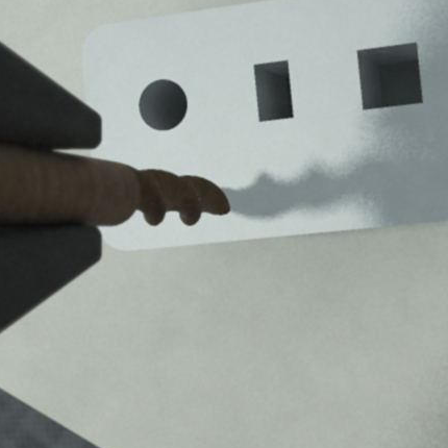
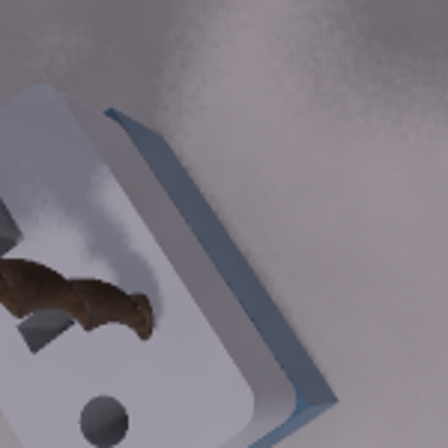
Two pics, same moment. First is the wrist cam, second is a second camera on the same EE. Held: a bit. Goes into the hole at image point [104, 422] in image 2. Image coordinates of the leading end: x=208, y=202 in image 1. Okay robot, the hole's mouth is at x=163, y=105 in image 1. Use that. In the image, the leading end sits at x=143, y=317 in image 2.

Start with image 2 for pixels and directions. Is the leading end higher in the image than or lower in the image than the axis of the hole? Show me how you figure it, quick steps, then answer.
Leading end at x=143, y=317, hole at x=104, y=422
Gap along the axis ≈ 7.6 mm
Pushed straight in, it lands at x=158, y=319
Its miss has a component of 102.5 px toward the top of the picture
Scale that way ≈ 5.64 px/mm
Offset = 102.5 / 5.64 = 18.2 mm
Final answer: Higher

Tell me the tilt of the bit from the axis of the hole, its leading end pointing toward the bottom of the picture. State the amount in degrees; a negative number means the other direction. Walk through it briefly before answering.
Leading end at x=143, y=317
30 mm back along its center line: x=58, y=297
If it were straight, that would be at x=70, y=308
The difference has a component of 11.2 px toward the top of the picture
At about 6.89 px/mm, that's 11.2 / 6.89 = 1.6 mm
Its rear end leans asin(1.6 / 30) = 3° that way, so its leading end points toward the bottom of the picture
Final answer: 3

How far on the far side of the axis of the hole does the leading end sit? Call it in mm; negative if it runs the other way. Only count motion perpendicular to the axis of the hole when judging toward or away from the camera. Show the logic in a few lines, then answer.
Image 2: leading end at x=143, y=317, hole at x=104, y=422
Image 1: leading end at x=208, y=202, hole at x=163, y=105
Let g be the gap along the axis, d the offset away from image 2's camera, and s the offset downward in image 2
s ≈ -18.2 mm
In image 2 it looks -8.6 mm out along the axis: 0.39 g + 0.91 d + 0.11 s = -8.6
In image 1 it looks -11.0 mm out along the axis: 0.35 g - 0.25 d + 0.9 s = -11.0
Solving: g = 7.8 mm, d = -10.6 mm
Final answer: -10.6

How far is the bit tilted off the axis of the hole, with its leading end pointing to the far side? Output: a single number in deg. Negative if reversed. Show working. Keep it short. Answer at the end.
If it were straight, the bit would be seen about 21° from end-on
It's seen about 25° from end-on
Its rear end leans 25 - 21 = 4° to the far side, so its leading end points to the near side
Final answer: -4

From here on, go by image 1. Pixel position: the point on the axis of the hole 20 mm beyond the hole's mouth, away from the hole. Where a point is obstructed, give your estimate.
x=121, y=96

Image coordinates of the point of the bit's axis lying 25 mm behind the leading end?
x=170, y=198

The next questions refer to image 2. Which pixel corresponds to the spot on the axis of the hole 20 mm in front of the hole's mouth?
x=56, y=427

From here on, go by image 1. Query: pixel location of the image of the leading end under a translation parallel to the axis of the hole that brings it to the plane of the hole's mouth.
x=221, y=201
